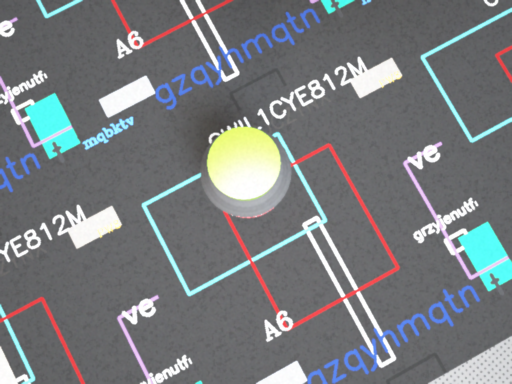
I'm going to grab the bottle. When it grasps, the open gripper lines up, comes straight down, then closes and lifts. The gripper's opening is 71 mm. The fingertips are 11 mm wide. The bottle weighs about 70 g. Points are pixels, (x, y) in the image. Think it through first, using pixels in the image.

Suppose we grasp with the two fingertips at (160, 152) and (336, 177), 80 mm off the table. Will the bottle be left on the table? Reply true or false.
Way in: clear.
The fingers overlap it by 5 mm from their tips.
Width at the pads: 27 mm
Once gripped, the pads press on it head-on.
Weight: about 70 g
Center of mass: (247, 177), 1 mm horizontally from the middle of where it's gripped
The pads can hold that.
Answer: false
